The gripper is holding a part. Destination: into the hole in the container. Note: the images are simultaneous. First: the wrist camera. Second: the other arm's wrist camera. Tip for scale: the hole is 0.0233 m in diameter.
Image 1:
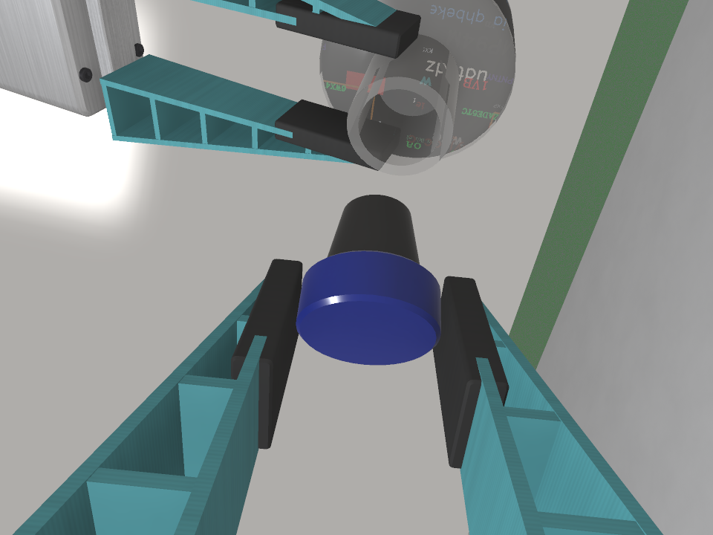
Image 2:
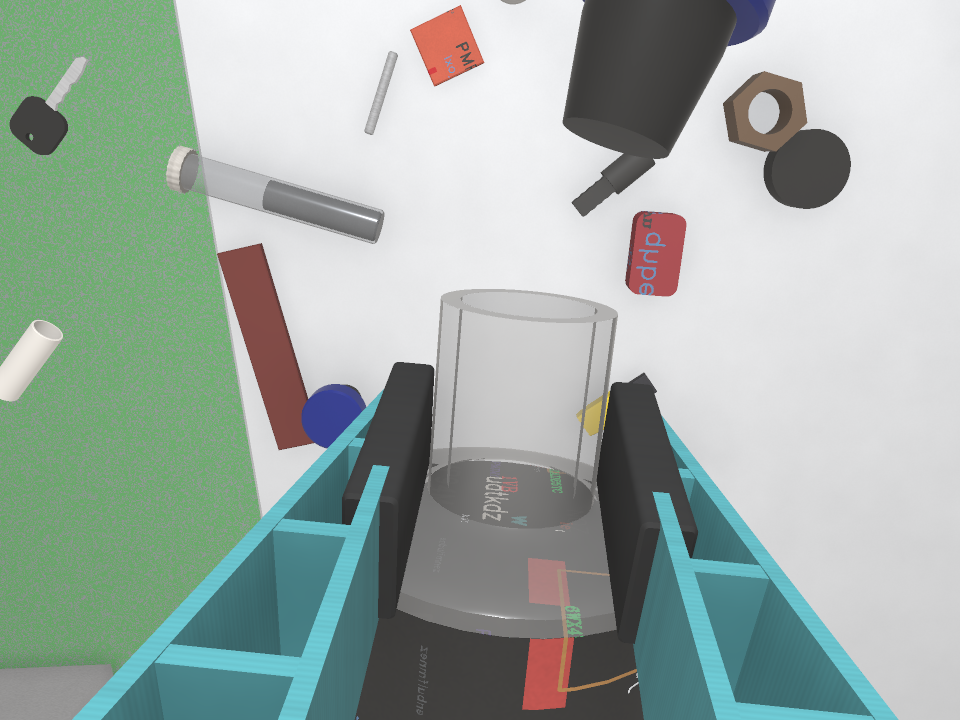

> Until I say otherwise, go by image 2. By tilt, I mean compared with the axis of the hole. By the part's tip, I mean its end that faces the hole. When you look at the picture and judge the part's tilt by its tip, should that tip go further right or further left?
The tip should go further right.
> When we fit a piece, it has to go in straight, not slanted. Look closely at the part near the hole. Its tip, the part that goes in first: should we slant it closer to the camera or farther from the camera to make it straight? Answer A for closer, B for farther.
B
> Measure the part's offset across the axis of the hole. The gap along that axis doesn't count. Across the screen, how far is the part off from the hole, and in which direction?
11.1 mm to the right
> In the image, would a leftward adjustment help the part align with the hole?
Yes
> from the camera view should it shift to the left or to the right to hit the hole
to the left
